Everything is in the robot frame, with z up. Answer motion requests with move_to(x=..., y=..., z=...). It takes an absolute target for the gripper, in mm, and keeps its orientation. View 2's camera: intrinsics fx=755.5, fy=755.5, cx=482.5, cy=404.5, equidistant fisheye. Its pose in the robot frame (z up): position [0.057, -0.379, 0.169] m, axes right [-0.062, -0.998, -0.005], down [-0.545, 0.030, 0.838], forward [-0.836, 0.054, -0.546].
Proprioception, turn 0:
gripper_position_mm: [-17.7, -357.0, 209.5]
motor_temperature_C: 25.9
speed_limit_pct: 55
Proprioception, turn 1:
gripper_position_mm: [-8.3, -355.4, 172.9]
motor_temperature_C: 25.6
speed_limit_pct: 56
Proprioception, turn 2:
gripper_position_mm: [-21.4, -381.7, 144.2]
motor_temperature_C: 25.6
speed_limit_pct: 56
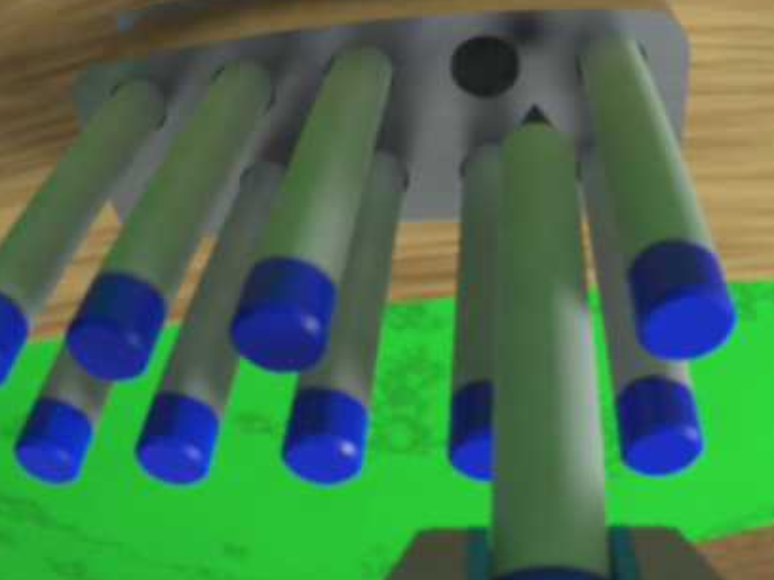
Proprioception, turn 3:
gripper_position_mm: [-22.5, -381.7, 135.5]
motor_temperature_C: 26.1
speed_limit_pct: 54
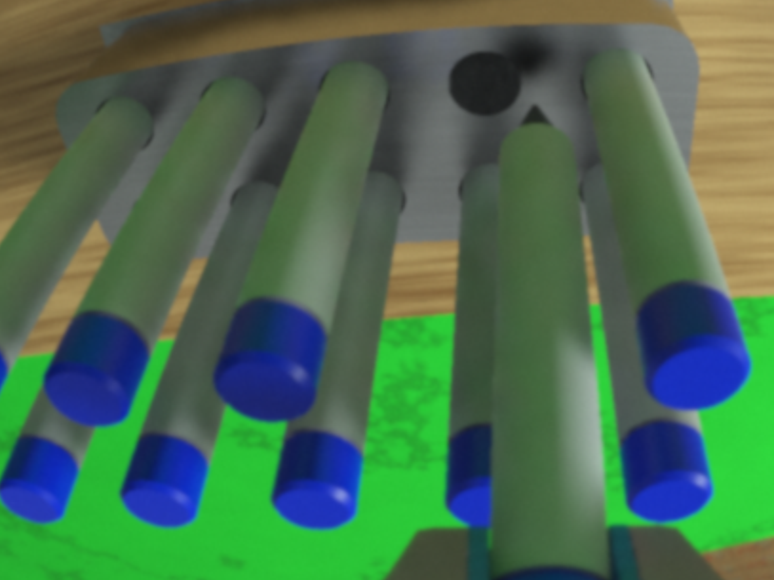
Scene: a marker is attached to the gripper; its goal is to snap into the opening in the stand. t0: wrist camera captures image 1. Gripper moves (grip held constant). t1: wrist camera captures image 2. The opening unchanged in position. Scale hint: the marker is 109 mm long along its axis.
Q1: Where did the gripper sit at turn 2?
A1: [-21.4, -381.7, 144.2]
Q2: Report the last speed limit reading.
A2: 54%
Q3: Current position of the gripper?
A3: [-22.5, -381.7, 135.5]
